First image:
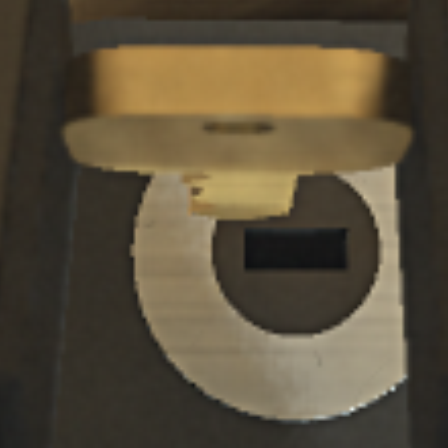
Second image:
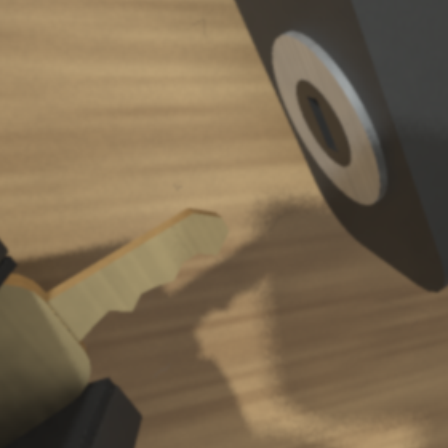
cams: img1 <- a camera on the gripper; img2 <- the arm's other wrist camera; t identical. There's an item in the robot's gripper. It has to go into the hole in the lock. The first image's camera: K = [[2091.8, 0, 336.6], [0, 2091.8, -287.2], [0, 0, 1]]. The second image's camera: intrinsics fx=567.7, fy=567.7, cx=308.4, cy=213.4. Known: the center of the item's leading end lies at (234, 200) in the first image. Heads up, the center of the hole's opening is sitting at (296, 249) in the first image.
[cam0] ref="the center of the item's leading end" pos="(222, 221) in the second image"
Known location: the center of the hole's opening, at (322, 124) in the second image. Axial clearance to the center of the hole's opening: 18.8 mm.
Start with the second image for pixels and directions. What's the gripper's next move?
Tilt the item's tail end 3 degrees to the far side, pivoting on its tip. Shift the item 5 mm toward the top of the picture and 2 mm to the near side. Then slide it straight in.
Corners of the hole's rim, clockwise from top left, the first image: (244, 227), (348, 228), (348, 270), (243, 270)
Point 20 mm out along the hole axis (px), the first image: (304, 200)
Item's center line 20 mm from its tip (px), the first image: (236, 154)
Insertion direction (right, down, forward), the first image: [-0.05, 0.41, 0.91]
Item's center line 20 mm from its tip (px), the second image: (89, 303)
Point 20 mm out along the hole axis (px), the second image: (198, 196)
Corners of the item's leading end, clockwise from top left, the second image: (215, 212), (221, 217), (229, 231), (223, 225)
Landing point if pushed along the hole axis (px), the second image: (334, 154)
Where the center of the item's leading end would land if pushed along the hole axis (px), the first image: (234, 247)
